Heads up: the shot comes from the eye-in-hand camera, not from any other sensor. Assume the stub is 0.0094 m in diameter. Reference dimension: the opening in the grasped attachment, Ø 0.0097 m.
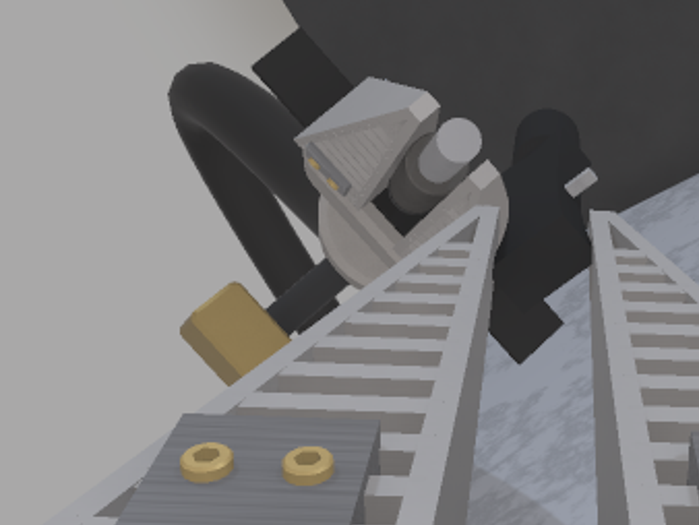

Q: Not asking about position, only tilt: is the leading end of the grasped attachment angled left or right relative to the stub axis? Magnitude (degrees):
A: Right, 12°
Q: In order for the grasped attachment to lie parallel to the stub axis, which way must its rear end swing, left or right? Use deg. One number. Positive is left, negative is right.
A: -12
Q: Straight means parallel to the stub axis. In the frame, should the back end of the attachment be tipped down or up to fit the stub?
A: up
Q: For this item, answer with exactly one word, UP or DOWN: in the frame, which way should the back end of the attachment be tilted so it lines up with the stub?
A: UP
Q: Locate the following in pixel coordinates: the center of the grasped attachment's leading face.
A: (547, 139)
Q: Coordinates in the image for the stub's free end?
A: (459, 140)
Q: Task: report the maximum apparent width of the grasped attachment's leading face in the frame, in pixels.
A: 64 px
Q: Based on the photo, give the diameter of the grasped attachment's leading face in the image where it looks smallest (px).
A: 61 px
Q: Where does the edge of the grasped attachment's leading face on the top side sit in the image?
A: (547, 108)
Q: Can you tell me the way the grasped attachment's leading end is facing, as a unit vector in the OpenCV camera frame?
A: [-0.01, -0.40, 0.92]
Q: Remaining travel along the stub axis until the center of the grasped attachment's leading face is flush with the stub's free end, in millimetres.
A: Hard to tell when looking along the axis: probably 0 to 21 mm. A side view would help.
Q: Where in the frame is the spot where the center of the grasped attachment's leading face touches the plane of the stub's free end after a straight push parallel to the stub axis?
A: (542, 143)
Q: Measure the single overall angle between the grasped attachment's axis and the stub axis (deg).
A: 29°
